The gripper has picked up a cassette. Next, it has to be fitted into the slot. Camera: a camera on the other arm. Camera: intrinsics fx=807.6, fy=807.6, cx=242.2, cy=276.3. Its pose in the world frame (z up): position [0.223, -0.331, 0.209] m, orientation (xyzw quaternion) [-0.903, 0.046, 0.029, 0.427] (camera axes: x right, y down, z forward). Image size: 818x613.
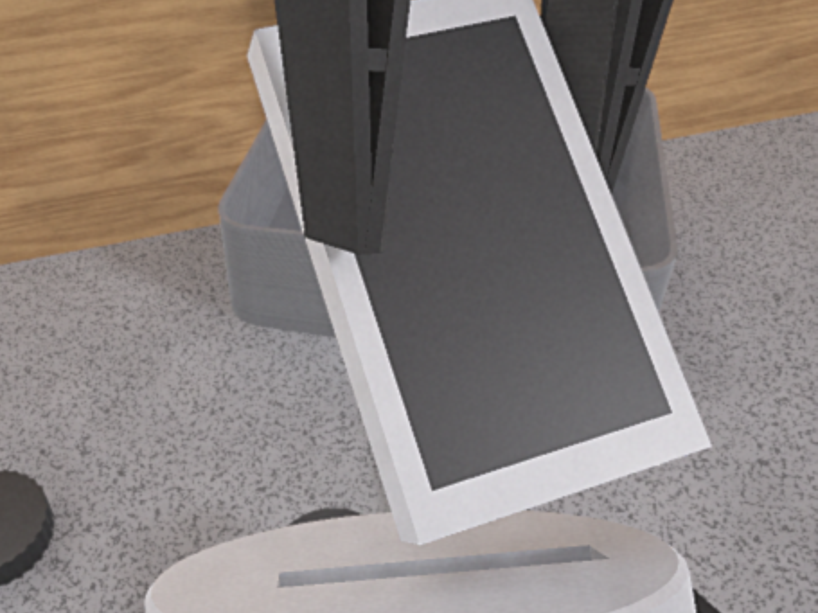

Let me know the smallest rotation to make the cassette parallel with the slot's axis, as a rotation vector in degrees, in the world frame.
[5, 7, -7]
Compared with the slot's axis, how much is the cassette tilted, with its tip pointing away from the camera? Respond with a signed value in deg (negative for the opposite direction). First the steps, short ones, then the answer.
If it were straight, the cassette would be seen about 80° from end-on
It's seen about 81° from end-on
Its tail end leans 81 - 80 = 1° away from the camera, so its tip points toward the camera
Answer: -1
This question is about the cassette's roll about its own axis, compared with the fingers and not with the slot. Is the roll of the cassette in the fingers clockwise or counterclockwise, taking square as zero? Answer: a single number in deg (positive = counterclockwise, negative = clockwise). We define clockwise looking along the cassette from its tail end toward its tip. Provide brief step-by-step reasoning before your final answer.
Across its tip, its midline runs from [410, 543] to [693, 447]
Square in the fingers, that would run from [441, 544] to [651, 452]
So it's rolled about 20° clockwise
Answer: -20
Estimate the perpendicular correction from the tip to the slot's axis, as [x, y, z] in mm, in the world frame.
[-14.4, 3.2, -3.3]
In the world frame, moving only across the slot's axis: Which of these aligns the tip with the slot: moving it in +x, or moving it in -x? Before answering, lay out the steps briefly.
Move right ≈ -15.1 mm, along [0.97, -0.17, 0.18]
Move away from the camera ≈ 0.9 mm, along [0.25, 0.67, -0.70]
x: -15.1 × 0.97 + 0.9 × 0.25 = -14.4 mm
Answer: -x
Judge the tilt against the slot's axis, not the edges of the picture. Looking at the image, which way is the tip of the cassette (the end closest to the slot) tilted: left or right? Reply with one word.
right
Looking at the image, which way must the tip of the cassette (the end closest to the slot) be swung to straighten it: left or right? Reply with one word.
left
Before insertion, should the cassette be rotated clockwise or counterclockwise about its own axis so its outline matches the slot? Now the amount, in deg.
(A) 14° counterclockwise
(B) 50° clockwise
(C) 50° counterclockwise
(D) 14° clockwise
D
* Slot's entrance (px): [436, 566]
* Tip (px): [557, 493]
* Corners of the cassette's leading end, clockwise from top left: [400, 541], [676, 448], [711, 446], [420, 545]
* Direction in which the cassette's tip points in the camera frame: [0.28, 0.94, -0.20]
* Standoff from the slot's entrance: 8.0 mm
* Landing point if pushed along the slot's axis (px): [567, 562]
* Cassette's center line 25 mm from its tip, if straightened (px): [526, 284]
